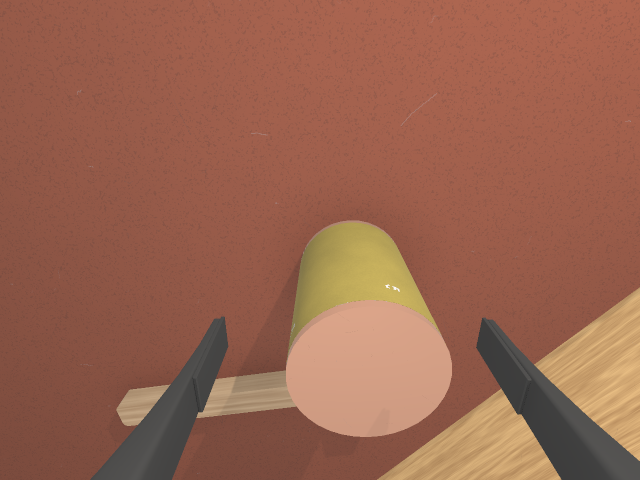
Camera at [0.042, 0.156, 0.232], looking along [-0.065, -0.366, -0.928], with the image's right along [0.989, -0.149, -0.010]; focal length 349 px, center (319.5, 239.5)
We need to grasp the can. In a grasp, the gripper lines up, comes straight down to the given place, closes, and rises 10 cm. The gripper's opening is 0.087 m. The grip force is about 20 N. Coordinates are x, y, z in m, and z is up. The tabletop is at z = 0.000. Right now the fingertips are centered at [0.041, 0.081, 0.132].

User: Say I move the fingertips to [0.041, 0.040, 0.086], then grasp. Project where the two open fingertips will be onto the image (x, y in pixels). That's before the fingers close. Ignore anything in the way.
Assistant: [269, 343] and [439, 344]

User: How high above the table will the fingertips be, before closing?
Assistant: 0.086 m

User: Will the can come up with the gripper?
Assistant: Yes
